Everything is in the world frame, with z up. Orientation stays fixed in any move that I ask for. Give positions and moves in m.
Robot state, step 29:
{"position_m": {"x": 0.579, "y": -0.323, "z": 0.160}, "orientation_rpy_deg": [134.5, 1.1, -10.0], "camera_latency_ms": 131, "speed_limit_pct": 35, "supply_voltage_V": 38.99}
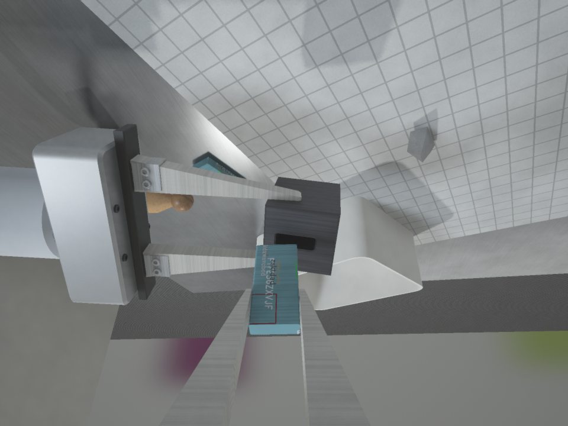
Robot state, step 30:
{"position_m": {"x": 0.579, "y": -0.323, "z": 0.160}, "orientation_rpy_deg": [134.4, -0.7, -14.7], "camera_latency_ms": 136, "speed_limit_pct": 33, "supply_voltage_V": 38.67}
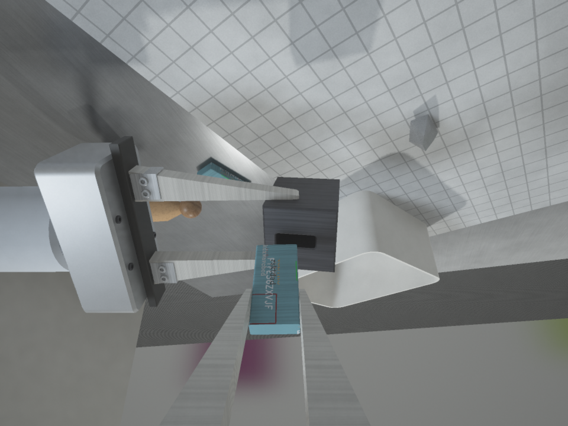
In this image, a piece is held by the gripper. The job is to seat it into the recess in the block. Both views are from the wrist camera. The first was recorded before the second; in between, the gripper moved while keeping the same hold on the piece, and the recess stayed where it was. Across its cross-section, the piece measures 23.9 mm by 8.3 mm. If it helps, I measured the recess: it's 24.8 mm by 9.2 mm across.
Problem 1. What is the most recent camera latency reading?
136 ms

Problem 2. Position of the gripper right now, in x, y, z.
{"x": 0.579, "y": -0.323, "z": 0.160}

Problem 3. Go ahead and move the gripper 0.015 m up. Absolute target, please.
{"x": 0.579, "y": -0.323, "z": 0.175}
